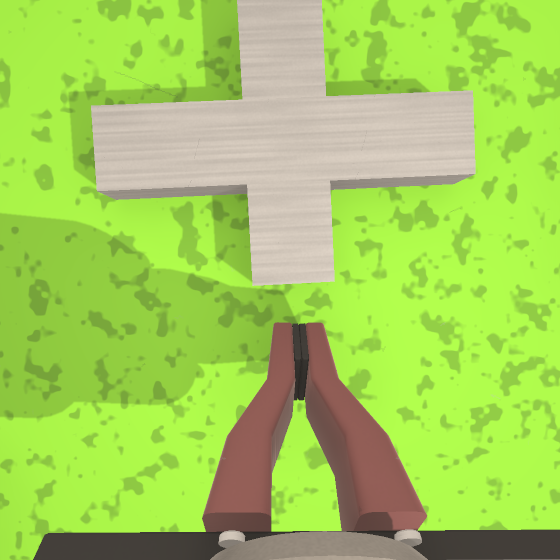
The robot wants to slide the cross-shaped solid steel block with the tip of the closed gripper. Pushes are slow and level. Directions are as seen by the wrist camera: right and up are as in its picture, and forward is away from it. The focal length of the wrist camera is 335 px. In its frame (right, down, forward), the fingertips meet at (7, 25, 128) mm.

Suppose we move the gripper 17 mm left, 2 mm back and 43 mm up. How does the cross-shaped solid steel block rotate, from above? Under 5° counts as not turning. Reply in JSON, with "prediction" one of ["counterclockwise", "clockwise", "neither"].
{"prediction": "clockwise"}
